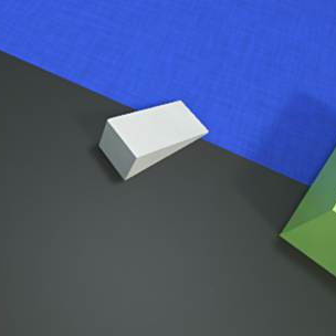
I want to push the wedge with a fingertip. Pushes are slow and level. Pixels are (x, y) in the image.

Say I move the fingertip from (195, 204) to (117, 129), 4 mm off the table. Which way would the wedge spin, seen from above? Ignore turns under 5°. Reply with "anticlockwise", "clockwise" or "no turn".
clockwise
